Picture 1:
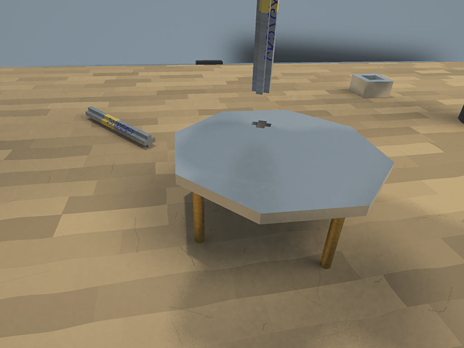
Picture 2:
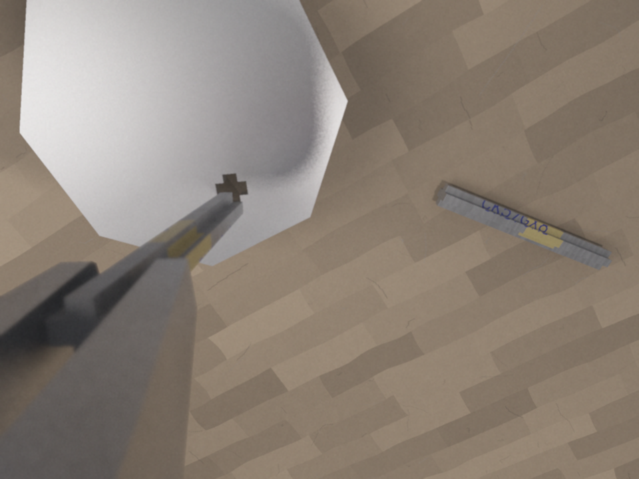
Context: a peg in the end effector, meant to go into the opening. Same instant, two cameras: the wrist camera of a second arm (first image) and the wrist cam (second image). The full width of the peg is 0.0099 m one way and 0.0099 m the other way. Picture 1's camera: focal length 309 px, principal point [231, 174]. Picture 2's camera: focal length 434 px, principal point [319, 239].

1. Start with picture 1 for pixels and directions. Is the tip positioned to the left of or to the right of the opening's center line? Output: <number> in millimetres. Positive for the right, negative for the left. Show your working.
Tip at [261, 90], opening at [261, 124]
Gap along the axis ≈ 19.3 mm
Pushed straight in, it lands at [258, 123]
Its miss has a component of 3.2 px to the left
Scale that way ≈ 1.7 px/mm
Offset = 3.2 / 1.7 = 1.9 mm
=> -1.9
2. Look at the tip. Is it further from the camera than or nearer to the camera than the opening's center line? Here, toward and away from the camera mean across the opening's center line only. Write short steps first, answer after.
Picture 1: tip at [261, 90], opening at [261, 124]
Picture 2: tip at [227, 207], opening at [231, 189]
Let g be the gap along the axis, d the offset away from picture 1's camera, and s the offset to the right in picture 1
s ≈ -1.9 mm
In picture 1 it looks 18.3 mm out along the axis: 0.92 g + 0.38 d = 18.3
In picture 2 it looks 2.1 mm across the axis (right is positive): 0.75 d - 0.67 s = 2.1
Solving: g = 19.4 mm, d = 1.1 mm
=> Further
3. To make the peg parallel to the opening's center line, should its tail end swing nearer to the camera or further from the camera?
Further
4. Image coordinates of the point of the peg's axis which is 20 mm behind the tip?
[263, 54]
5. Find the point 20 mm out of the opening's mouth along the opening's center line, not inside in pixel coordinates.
[264, 90]
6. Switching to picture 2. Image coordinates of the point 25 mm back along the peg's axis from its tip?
[207, 225]
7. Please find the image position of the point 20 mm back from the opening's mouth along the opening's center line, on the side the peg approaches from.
[220, 206]
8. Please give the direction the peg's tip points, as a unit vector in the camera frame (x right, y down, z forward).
[0.01, -0.26, 0.97]
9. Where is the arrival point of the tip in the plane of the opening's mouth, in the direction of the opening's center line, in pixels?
[237, 191]
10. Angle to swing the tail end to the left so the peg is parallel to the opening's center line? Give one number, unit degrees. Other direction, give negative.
-1
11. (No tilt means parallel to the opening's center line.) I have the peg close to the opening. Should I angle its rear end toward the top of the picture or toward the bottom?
Bottom
